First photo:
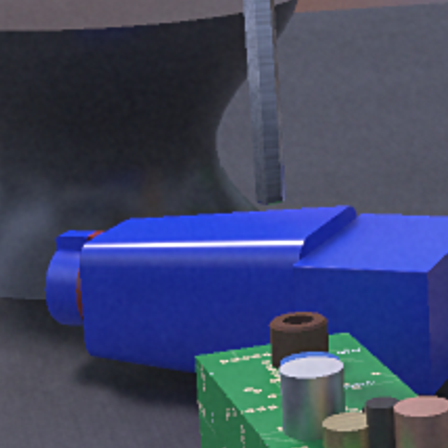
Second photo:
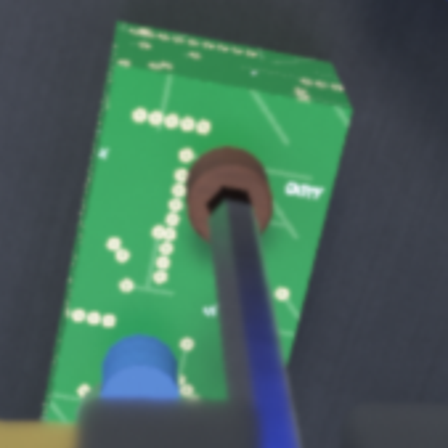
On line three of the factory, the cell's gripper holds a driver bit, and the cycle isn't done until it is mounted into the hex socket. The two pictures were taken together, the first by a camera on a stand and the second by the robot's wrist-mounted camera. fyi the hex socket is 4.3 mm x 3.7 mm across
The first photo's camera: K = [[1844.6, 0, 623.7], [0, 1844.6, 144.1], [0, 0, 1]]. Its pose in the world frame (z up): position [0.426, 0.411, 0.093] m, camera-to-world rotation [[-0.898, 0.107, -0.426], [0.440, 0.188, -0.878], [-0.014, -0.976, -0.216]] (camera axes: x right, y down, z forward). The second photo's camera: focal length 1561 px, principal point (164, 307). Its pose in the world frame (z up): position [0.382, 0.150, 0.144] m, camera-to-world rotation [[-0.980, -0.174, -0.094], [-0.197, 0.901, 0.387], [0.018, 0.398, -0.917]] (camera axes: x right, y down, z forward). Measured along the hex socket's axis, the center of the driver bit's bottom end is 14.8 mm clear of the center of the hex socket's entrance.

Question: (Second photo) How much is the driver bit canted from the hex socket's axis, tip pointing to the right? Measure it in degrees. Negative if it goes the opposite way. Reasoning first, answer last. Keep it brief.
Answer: Tip at (233, 222)
30 mm back along its center line: (261, 409)
If it were straight, that would be at (264, 409)
The difference has a component of 2.7 px to the left
At about 17.95 px/mm, that's 2.7 / 17.95 = 0.2 mm
Its back end leans asin(0.2 / 30) = 0° that way
Answer: 0
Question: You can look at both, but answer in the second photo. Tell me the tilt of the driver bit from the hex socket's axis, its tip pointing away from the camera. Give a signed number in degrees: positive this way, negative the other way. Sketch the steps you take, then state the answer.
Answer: If it were straight, the driver bit would be seen about 21° from end-on
It's seen about 21° from end-on
Its back end leans 21 - 21 = 0°
Answer: 0
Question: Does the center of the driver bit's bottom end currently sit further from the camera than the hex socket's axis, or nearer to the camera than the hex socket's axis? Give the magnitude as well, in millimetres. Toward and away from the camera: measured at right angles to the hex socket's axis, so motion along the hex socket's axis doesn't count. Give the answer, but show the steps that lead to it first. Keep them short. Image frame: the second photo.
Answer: The second photo: tip at (233, 222), hex socket at (230, 208)
The first photo: tip at (271, 201), hex socket at (298, 319)
Let g be the gap along the axis, d the offset away from the second photo's camera, and s the offset to the right in the second photo
s ≈ 0.0 mm
In the second photo it looks 1.0 mm out along the axis: 0.34 g + 0.94 d = 1.0
In the first photo it looks 15.1 mm out along the axis: 0.95 g - 0.24 d + 0.18 s = 15.1
Solving: g = 14.8 mm, d = -4.3 mm
Answer: 4.3 mm nearer
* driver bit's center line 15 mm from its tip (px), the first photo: (264, 85)
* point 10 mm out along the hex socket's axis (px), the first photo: (294, 243)
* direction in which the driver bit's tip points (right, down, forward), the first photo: [0.02, 0.98, 0.22]
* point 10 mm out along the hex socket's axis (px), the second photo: (237, 252)
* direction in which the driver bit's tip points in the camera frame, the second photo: [-0.01, -0.40, 0.92]
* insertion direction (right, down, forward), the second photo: [-0.02, -0.40, 0.92]
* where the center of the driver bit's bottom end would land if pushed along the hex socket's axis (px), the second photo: (222, 159)
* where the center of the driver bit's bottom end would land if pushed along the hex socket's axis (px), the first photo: (277, 312)
